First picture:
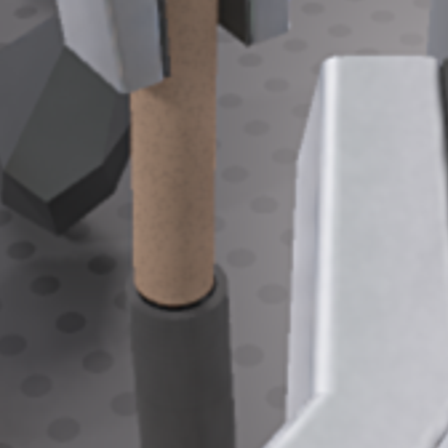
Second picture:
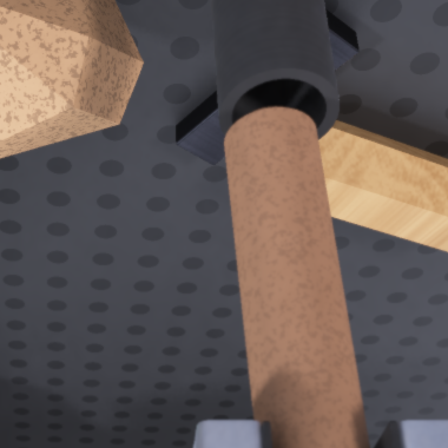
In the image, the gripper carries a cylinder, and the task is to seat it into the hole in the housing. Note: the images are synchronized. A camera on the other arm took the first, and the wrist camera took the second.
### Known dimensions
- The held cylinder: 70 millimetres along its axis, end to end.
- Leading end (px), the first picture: [173, 285]
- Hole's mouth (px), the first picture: [176, 284]
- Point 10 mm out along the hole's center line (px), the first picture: [173, 241]
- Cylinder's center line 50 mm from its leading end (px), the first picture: [173, 54]
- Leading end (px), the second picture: [268, 129]
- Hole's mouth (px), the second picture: [278, 114]
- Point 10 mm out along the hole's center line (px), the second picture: [284, 163]
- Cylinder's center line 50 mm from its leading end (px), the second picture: [309, 424]
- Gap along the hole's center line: 1.6 mm
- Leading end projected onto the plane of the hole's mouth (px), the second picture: [267, 121]
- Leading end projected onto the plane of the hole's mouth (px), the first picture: [174, 292]
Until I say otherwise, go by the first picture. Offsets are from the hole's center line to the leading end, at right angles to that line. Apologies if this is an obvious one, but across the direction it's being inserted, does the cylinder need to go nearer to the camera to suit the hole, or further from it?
further
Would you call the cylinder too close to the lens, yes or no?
Yes
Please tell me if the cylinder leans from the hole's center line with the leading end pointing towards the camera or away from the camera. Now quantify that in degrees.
Away, 1°
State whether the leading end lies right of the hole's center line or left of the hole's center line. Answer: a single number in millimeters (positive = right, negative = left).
-0.5
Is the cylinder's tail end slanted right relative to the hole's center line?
Yes
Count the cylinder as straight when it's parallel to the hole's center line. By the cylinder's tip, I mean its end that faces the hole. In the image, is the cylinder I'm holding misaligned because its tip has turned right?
No
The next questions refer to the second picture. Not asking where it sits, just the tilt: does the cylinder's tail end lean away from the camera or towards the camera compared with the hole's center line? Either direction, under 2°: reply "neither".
Away
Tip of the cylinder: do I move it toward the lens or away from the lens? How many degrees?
Away from the lens, 3°
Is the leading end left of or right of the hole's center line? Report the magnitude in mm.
Left, 1.8 mm
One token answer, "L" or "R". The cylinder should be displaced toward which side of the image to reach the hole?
R
